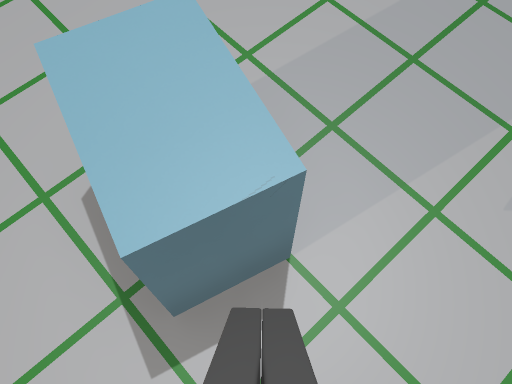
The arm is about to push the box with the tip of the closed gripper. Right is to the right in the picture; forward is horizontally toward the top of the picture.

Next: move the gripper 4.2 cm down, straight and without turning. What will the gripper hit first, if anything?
Nothing
